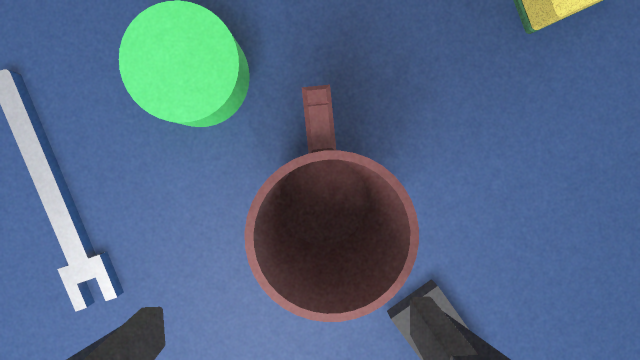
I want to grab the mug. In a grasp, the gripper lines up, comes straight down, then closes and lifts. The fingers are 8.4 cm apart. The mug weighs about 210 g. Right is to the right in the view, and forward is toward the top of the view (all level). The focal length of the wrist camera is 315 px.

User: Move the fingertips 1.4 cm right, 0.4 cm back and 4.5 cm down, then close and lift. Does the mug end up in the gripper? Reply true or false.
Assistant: false

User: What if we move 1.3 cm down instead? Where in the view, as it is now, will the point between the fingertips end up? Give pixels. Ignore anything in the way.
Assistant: [290, 304]
